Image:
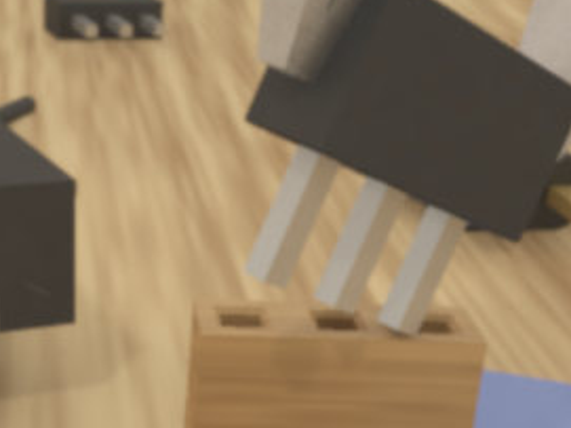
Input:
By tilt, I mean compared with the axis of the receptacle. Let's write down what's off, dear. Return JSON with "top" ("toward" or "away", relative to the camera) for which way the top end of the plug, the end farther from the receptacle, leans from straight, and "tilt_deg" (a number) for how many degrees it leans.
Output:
{"top": "away", "tilt_deg": 18}
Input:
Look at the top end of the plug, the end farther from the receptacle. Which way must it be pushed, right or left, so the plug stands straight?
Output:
Left
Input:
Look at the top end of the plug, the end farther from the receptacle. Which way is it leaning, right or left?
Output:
Right
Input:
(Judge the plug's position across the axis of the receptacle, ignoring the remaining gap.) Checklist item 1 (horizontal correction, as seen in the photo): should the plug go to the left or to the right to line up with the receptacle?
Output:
Right
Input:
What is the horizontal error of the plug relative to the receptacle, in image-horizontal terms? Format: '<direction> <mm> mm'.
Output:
left 0.7 mm
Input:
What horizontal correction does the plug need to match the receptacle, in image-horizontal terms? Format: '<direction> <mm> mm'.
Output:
right 0.7 mm
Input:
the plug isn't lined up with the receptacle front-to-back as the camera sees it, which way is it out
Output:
forward, toward the camera
